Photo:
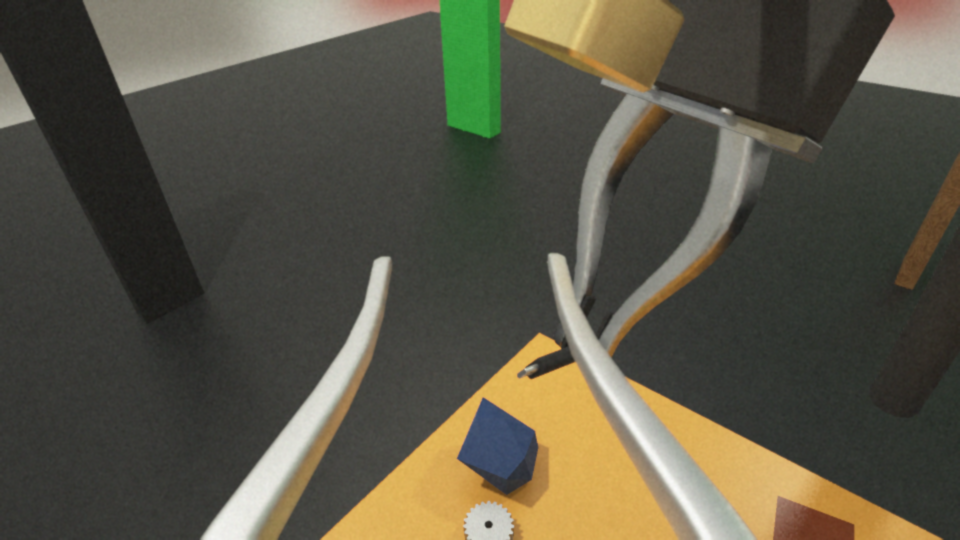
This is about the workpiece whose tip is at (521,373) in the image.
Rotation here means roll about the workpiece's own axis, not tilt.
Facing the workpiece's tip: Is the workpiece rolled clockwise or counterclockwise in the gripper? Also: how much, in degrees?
clockwise, 32°
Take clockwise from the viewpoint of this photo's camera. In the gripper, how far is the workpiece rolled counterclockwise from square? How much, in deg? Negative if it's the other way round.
-32
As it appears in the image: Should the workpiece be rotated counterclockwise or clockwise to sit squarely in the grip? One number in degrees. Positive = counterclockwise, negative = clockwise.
32
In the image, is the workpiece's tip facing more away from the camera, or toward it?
toward
